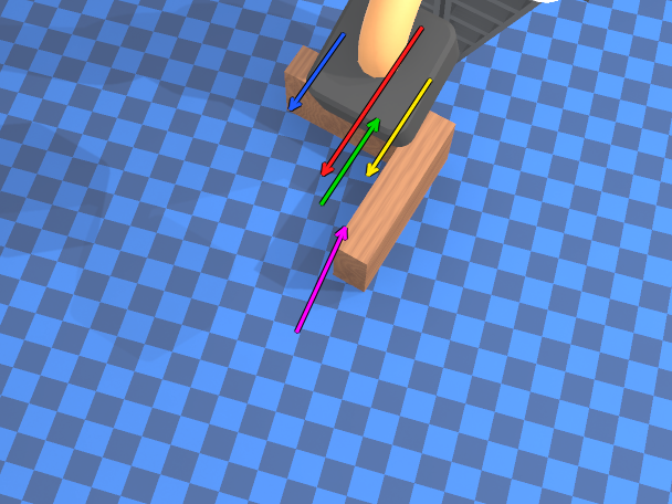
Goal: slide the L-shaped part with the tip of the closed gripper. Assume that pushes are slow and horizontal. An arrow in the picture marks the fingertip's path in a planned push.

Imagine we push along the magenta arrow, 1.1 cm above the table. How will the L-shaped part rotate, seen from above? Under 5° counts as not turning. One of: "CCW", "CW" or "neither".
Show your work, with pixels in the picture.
The push goes from (297, 331) to (344, 228).
In the picture, it goes mostly up.
The center of mass is at (374, 158). Projected to the push's height, it's at (374, 163).
The push's line passes through the center of mass.
Pushing up, through the center of mass, slides it with almost no turn.
Answer: neither
